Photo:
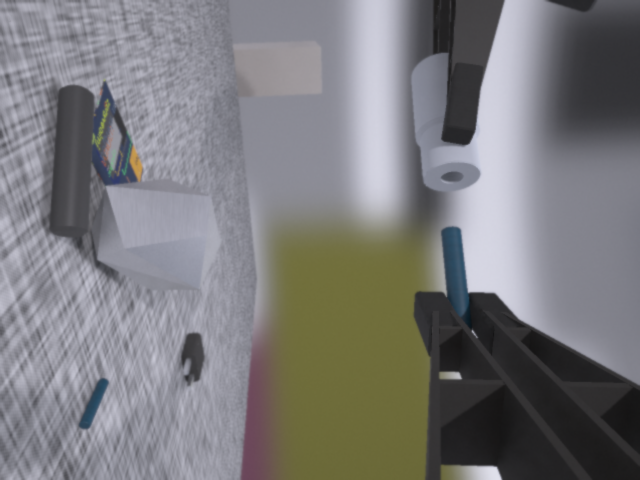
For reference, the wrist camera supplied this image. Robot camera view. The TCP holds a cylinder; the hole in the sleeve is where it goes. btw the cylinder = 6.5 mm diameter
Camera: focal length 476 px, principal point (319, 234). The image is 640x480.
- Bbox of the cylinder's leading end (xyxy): [440, 225, 461, 234]
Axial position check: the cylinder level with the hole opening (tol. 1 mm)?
No
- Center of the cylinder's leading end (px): (450, 230)
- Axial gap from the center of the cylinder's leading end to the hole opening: 20.5 mm
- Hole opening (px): (451, 177)
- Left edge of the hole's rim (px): (440, 179)
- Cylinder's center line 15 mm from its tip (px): (455, 272)
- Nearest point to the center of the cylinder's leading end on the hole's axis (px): (457, 230)
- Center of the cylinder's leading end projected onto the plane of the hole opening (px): (445, 177)
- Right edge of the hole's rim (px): (463, 176)
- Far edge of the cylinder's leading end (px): (451, 234)
